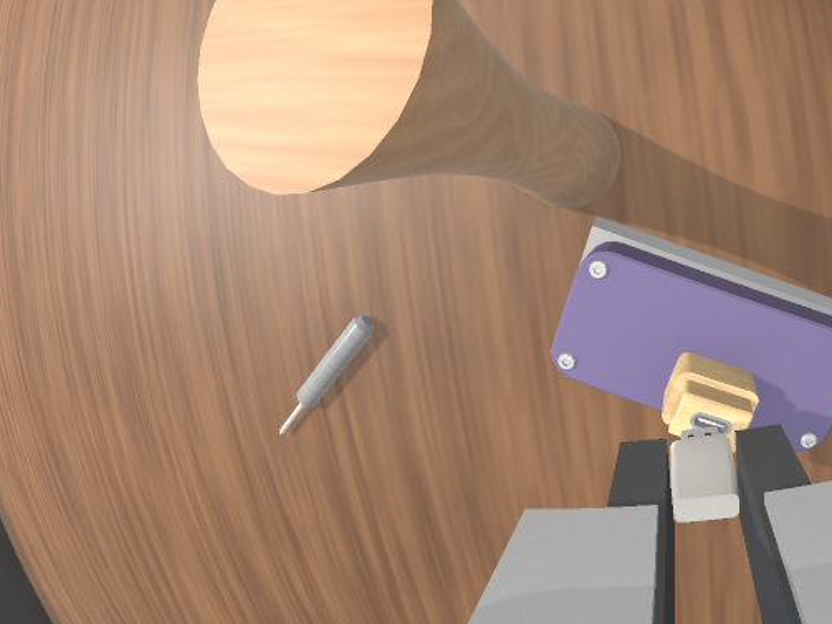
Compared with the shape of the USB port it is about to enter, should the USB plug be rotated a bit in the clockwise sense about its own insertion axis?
Yes
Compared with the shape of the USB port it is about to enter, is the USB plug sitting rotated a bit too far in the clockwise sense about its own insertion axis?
No
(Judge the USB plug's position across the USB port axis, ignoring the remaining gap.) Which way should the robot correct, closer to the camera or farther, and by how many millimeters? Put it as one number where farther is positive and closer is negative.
+3.7 mm
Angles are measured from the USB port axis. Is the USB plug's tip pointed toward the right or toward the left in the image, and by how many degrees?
Toward the left, 2.3°
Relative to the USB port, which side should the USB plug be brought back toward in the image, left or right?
Right
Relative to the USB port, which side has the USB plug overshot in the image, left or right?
Left
